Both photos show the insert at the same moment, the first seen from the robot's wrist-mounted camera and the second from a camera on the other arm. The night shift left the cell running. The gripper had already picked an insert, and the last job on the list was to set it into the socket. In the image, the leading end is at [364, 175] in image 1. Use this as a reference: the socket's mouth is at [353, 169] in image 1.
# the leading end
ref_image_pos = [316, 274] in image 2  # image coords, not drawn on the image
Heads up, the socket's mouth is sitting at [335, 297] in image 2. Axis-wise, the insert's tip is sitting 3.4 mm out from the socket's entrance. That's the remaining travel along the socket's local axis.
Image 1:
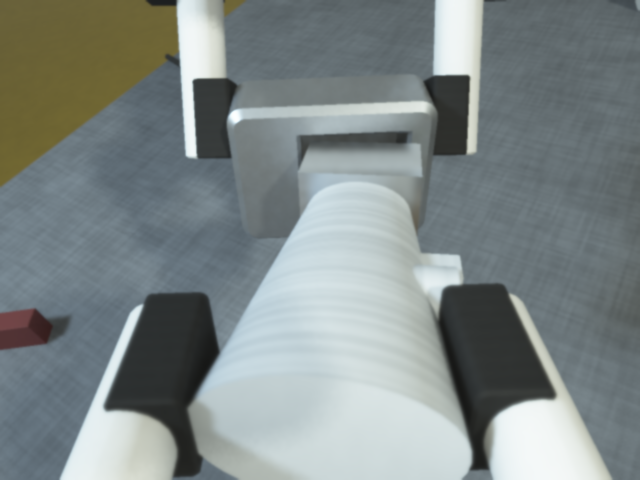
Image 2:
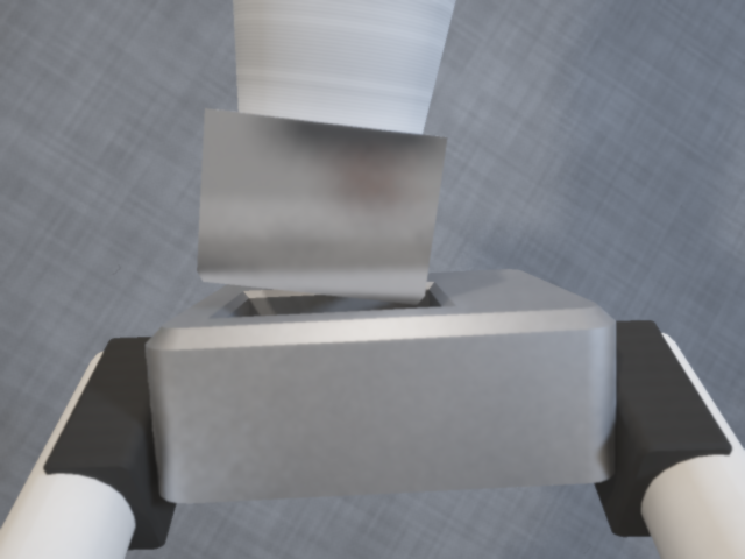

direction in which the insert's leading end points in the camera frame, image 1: [0.15, -0.53, 0.84]
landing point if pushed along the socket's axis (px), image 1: [363, 168]
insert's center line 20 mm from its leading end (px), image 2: [331, 125]
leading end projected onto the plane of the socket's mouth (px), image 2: [317, 298]
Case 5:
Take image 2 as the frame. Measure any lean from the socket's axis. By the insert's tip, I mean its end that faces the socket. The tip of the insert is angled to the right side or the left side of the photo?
It is angled to the left side.
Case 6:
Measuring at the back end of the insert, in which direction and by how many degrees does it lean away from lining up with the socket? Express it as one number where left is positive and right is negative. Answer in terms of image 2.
-9°
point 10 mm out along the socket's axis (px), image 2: [331, 225]
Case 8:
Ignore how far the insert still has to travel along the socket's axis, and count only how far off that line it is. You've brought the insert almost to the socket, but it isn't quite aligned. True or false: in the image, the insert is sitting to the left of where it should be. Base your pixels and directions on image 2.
True
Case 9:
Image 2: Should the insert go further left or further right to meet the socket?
right
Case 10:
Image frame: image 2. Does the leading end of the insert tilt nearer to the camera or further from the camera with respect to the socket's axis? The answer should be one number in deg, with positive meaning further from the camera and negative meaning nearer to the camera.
8
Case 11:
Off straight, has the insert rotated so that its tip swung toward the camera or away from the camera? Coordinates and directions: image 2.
Away from the camera
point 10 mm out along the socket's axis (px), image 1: [356, 190]
